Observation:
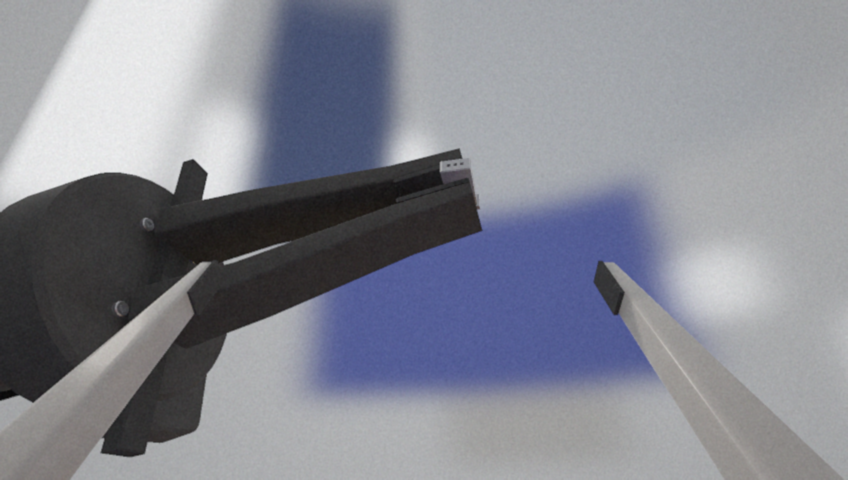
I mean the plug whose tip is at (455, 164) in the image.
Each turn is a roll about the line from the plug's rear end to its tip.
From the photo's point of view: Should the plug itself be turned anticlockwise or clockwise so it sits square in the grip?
anticlockwise

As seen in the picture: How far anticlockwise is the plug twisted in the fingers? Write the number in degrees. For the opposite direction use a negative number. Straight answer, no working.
-10

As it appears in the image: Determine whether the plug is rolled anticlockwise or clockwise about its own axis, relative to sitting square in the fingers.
clockwise
